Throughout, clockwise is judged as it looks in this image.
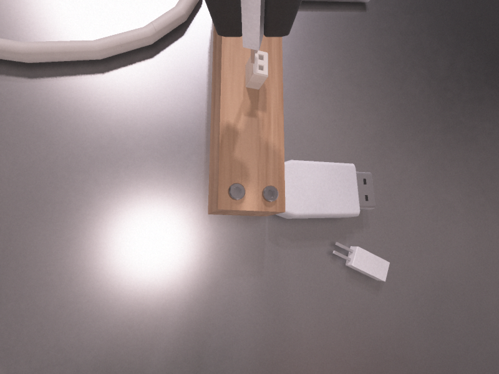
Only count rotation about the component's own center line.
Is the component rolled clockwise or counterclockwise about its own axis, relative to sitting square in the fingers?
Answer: clockwise
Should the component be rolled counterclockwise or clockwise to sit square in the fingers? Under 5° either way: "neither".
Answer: counterclockwise
